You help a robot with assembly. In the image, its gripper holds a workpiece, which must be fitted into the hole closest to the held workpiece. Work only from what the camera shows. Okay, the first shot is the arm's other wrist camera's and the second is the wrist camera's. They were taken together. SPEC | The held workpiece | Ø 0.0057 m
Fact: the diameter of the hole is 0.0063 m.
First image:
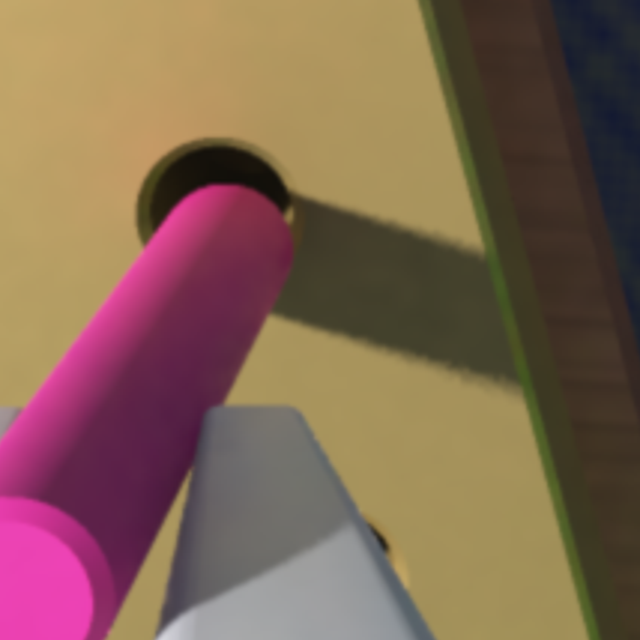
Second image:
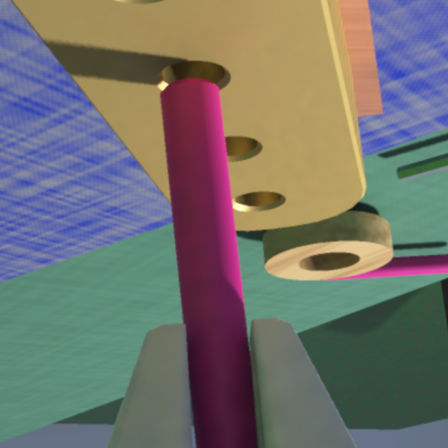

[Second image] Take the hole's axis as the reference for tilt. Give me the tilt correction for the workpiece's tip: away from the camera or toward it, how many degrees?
Away from the camera, 6°
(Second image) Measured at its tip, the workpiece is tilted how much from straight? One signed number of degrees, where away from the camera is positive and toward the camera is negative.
-6°
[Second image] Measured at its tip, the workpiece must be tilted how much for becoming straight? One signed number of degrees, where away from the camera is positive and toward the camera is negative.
+6°
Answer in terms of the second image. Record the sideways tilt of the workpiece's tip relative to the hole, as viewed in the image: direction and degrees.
Left, 3°
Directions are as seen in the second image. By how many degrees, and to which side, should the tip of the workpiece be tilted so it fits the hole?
3° to the right
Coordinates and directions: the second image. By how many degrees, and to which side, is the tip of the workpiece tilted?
3° to the left
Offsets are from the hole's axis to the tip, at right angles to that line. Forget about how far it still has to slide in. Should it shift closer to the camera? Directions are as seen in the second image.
No
